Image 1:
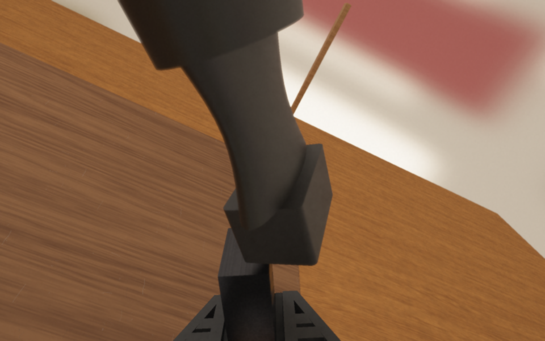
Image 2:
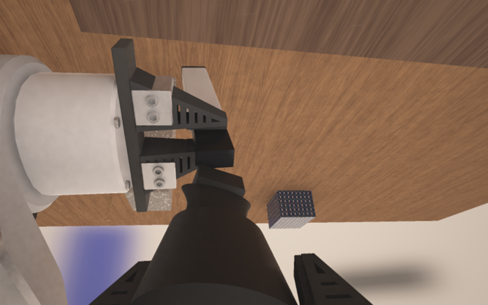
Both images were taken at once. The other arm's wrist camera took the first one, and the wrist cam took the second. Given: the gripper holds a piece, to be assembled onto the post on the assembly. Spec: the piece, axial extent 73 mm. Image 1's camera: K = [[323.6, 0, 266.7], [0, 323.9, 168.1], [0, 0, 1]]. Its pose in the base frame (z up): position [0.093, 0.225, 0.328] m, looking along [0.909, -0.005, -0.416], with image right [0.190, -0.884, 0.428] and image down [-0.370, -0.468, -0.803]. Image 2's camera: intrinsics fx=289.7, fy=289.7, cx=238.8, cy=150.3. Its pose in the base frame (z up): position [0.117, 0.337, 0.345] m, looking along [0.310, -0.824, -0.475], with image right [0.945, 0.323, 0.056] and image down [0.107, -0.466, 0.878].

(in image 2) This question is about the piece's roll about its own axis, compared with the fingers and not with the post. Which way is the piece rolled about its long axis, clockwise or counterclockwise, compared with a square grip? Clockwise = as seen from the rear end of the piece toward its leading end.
clockwise
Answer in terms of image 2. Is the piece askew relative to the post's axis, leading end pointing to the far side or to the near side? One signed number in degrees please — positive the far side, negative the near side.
12.4
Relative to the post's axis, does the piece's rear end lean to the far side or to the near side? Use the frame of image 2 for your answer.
near side
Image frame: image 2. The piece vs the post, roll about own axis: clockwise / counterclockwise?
clockwise
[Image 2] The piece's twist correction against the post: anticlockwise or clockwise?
The twist correction is anticlockwise.
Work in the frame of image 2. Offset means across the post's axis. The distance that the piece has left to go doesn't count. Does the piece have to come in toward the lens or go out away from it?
in
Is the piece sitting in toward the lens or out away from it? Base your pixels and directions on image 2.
out
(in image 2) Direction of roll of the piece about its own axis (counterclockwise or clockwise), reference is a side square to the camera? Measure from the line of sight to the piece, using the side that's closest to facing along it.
clockwise
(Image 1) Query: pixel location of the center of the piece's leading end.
(292, 225)
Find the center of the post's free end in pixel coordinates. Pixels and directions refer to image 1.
(246, 248)
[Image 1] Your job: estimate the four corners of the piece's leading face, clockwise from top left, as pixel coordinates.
(274, 195), (333, 193), (317, 267), (243, 263)
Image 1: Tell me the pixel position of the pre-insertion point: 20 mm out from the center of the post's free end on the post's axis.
(236, 160)
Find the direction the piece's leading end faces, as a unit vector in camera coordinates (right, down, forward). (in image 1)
[0.26, 0.85, 0.47]
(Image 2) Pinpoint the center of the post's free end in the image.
(216, 159)
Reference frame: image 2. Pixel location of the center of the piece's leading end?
(216, 183)
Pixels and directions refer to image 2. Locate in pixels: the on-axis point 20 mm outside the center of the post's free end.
(223, 186)
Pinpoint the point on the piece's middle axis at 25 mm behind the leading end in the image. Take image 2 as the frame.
(217, 213)
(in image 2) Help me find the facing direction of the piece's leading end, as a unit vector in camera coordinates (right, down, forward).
[-0.09, -0.36, 0.93]
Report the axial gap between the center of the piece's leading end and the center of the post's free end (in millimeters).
5
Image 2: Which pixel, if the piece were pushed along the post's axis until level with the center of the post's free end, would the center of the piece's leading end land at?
(214, 176)
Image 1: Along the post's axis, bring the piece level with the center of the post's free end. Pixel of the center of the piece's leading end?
(293, 246)
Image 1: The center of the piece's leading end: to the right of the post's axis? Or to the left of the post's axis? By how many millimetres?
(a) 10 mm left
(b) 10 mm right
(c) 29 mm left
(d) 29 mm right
b
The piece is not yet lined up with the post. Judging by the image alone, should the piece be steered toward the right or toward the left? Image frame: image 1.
Toward the left
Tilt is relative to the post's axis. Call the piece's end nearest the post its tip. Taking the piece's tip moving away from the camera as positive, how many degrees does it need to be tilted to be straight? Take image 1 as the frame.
-6.9°
